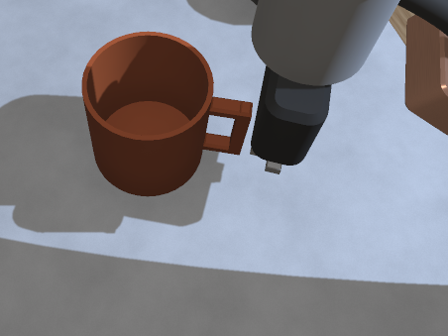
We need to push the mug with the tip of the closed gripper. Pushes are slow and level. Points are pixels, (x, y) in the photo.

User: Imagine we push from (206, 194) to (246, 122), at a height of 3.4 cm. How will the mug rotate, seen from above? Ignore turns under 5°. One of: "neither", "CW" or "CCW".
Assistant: CCW

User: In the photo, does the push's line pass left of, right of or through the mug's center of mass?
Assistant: Right of it

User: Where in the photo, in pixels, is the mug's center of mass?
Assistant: (155, 123)

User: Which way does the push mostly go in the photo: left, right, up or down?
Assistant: up
